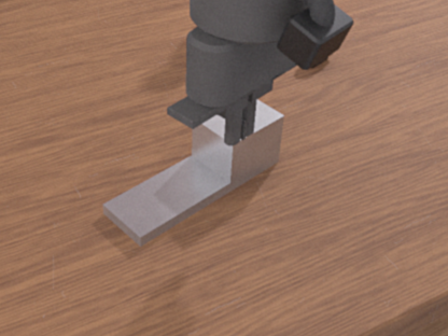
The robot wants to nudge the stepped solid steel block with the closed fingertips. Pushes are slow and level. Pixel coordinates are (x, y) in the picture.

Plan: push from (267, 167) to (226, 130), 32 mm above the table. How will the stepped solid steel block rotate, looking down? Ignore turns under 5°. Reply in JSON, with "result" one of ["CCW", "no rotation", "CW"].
{"result": "CCW"}
